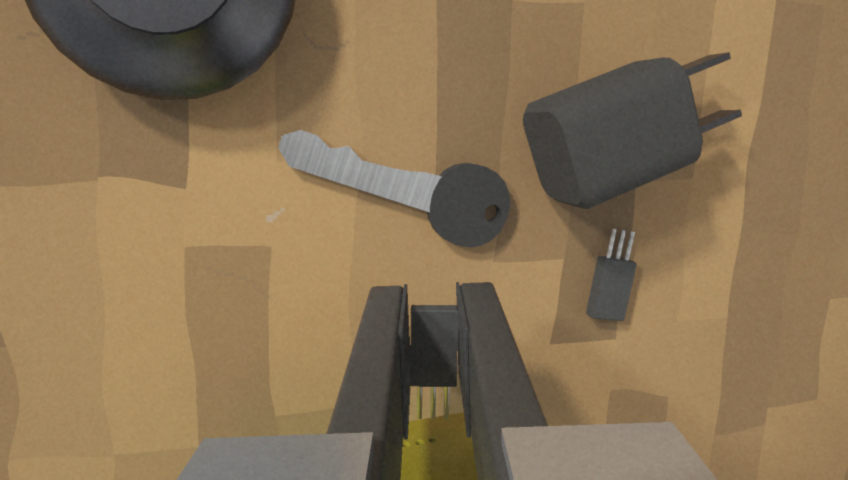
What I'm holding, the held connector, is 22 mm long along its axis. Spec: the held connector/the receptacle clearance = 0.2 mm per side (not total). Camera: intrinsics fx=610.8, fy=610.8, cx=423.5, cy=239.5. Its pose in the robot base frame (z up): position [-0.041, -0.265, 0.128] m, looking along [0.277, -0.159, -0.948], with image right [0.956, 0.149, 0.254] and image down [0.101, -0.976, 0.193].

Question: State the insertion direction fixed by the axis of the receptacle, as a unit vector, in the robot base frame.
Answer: [0.19, -0.98, 0.00]

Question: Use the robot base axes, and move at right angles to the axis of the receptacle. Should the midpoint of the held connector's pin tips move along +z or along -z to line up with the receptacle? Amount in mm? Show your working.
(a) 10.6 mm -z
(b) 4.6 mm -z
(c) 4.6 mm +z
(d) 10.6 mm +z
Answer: Move right ≈ -2.7 mm, along [0.95, 0.19, 0.24]
Move farther from the camera ≈ -5.4 mm, along [0.23, 0.05, -0.97]
z: -2.7 × 0.24 + -5.4 × -0.97 = 4.6 mm
=> c

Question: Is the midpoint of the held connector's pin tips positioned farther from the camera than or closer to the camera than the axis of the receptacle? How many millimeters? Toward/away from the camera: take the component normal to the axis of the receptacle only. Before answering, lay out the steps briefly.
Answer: Leading end at (432, 418), receptacle at (419, 442)
Gap along the axis ≈ 1.8 mm
Pushed straight in, it lands at (433, 426)
Its miss has a component of 15.1 px farther from the camera
Scale that way ≈ 2.81 px/mm
Offset = 15.1 / 2.81 = 5.4 mm
=> farther, 5.4 mm

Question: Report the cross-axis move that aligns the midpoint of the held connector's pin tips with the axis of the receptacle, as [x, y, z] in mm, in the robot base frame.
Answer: [-3.9, -0.8, 4.6]

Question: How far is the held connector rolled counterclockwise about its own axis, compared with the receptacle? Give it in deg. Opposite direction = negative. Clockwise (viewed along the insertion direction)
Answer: -15

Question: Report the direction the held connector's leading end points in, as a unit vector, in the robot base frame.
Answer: [0.14, -0.99, 0.00]

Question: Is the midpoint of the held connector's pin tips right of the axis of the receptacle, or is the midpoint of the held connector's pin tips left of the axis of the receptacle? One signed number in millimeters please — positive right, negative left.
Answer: 2.7

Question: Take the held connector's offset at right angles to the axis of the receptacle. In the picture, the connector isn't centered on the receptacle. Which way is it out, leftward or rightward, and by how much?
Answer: Rightward, 2.7 mm

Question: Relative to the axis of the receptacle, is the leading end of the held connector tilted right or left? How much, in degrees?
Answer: left, 3°

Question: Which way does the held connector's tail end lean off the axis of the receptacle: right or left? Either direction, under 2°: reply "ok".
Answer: right
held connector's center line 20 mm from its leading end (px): (434, 316)
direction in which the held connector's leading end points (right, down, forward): [-0.01, 0.98, 0.20]
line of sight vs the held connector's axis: 62°
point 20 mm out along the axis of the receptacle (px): (414, 337)
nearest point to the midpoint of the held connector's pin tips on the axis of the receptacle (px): (418, 433)
